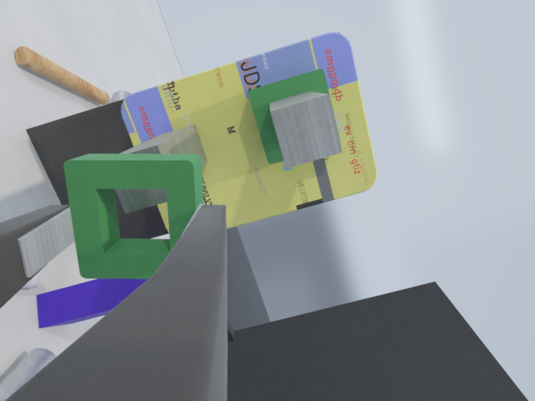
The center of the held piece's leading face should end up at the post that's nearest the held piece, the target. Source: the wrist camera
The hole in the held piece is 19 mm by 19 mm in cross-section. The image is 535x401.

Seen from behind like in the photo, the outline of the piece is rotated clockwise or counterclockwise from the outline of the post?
clockwise
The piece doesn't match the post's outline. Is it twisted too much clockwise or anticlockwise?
clockwise
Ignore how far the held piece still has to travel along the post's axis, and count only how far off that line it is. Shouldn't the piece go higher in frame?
Yes
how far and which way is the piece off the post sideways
5 mm right
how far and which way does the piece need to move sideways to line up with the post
5 mm left
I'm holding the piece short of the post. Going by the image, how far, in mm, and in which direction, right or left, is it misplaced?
5 mm, right
